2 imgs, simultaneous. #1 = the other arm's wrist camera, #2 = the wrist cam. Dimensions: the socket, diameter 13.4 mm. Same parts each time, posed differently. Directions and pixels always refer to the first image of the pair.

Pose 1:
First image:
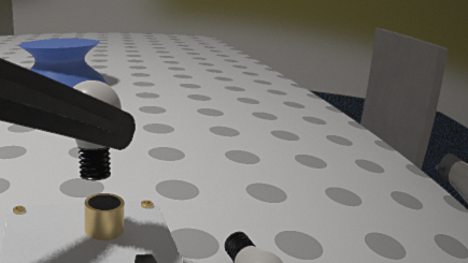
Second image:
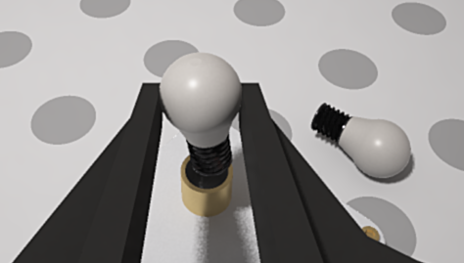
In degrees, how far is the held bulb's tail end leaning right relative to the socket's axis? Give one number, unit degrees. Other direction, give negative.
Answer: -2
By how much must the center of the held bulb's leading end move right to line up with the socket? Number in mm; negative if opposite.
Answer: 3.6
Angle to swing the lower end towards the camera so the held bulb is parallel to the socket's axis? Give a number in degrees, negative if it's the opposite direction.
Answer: -8
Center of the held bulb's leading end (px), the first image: (95, 176)

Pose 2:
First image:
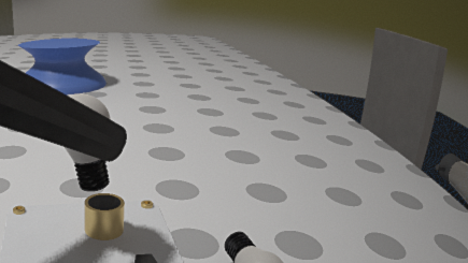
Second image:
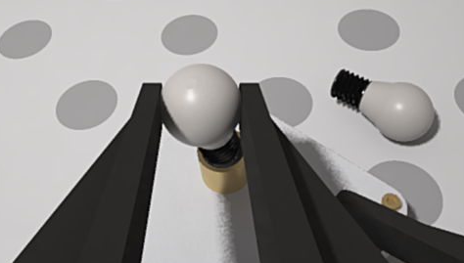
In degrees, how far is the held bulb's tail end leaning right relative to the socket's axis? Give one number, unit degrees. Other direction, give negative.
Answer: -11
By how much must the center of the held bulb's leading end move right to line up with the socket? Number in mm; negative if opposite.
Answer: 3.8
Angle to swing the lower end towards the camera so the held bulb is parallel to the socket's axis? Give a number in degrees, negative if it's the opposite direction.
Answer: 1
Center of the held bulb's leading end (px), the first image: (94, 184)

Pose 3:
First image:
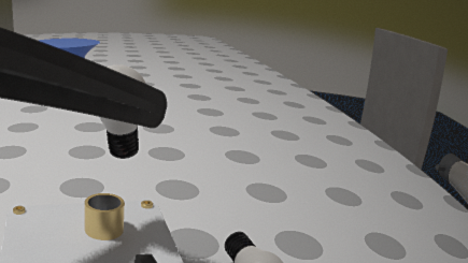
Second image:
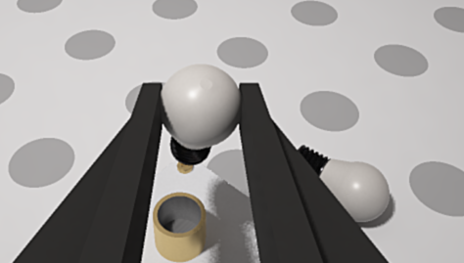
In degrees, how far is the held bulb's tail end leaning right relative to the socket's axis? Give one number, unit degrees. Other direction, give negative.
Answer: -6
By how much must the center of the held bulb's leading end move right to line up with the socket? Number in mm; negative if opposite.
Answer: -7.3
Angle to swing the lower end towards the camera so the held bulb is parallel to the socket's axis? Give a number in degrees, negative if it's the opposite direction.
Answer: 18
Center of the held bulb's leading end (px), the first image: (123, 149)

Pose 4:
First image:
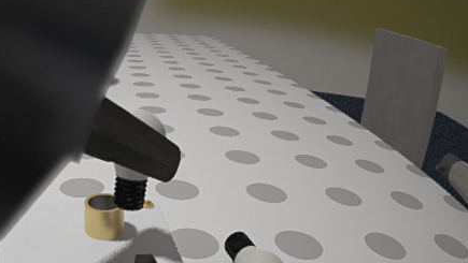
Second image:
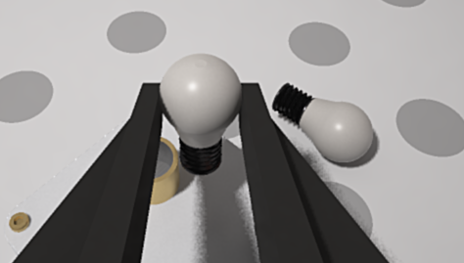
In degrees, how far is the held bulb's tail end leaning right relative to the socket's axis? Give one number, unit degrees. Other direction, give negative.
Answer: 5
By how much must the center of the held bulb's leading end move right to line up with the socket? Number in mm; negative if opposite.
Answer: -9.1
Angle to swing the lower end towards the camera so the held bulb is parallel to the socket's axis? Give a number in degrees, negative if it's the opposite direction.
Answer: -6
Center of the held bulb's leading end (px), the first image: (128, 205)

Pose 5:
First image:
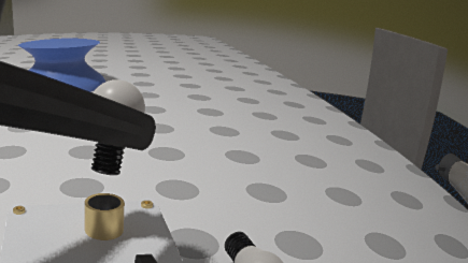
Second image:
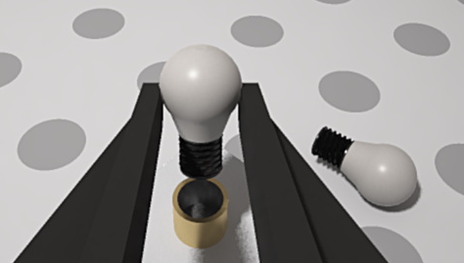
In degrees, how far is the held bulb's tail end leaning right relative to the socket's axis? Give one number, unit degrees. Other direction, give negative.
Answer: 10
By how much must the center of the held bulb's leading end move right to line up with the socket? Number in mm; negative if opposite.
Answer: -0.3
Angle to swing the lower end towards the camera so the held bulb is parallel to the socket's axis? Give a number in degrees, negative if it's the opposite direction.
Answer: -12
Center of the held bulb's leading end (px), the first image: (105, 171)

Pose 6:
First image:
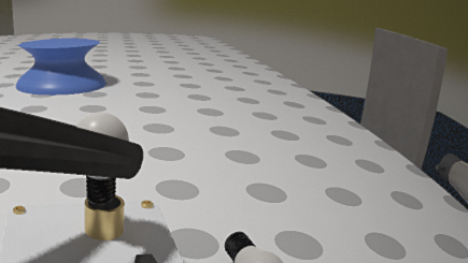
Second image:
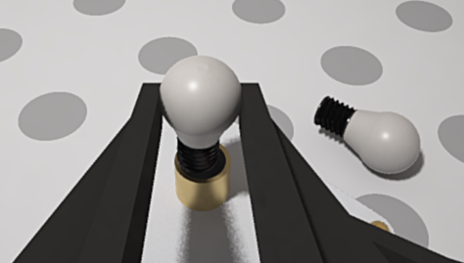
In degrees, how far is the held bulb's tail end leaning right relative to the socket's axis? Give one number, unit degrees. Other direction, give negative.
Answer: -1
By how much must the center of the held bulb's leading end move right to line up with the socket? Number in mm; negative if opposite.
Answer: 1.3
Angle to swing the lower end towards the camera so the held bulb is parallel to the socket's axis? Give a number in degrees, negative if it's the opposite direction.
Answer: 4
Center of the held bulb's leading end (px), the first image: (101, 197)
